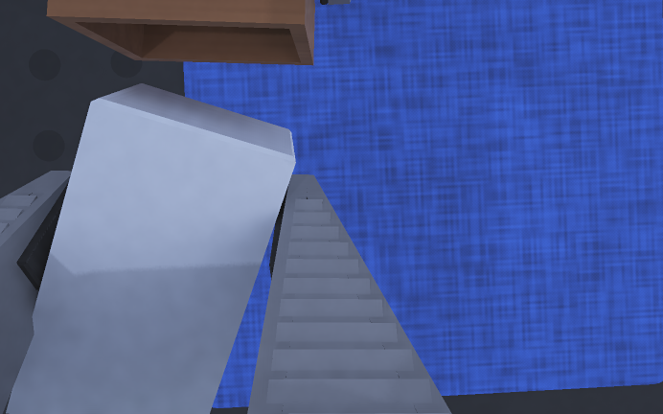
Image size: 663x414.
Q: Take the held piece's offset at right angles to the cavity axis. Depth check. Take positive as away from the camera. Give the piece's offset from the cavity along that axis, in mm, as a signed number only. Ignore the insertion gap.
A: -1.5
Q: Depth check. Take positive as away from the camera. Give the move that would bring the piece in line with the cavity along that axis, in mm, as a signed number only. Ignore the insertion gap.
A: +1.5
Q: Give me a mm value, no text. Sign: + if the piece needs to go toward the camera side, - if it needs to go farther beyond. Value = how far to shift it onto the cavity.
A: -1.5
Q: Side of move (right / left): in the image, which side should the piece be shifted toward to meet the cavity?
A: Left
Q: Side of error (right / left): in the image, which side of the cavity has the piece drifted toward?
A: Right
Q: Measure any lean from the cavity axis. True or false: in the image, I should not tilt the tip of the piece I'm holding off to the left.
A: False
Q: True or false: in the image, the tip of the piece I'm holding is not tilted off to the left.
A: True
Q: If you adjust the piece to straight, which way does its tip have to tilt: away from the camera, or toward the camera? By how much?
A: Away from the camera, 17 degrees
